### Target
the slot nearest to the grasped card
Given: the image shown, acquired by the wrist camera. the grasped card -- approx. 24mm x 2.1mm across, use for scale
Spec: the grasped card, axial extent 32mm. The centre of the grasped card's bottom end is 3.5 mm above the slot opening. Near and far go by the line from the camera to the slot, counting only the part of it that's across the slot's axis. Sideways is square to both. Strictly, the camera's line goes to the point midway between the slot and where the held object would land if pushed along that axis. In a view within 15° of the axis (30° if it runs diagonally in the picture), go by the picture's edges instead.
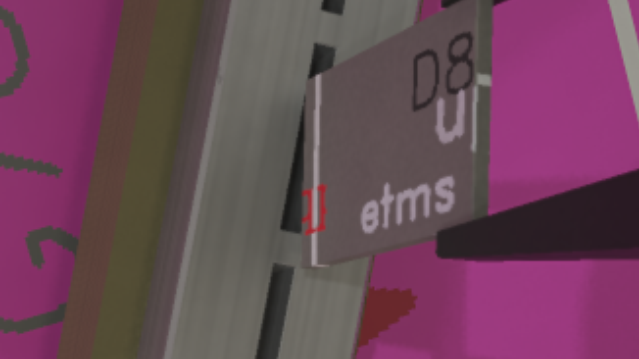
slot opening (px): (308, 138)
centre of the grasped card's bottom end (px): (309, 175)
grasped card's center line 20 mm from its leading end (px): (409, 137)
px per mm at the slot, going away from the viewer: 7.3
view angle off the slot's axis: 26 degrees
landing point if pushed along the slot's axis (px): (298, 180)
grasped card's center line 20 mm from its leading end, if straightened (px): (385, 141)
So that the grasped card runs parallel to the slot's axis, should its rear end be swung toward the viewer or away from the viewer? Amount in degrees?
8 degrees toward
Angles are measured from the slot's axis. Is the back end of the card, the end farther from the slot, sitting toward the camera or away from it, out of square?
Away from it
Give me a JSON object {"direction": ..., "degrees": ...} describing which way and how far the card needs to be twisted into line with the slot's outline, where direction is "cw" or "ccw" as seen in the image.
{"direction": "cw", "degrees": 9}
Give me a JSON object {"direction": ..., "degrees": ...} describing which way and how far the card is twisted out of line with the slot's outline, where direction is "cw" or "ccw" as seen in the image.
{"direction": "ccw", "degrees": 9}
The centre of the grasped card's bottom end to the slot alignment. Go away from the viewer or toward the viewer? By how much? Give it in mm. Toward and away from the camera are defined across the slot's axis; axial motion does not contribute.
4 mm away
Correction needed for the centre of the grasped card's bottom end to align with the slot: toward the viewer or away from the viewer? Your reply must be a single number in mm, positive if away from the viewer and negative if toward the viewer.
4
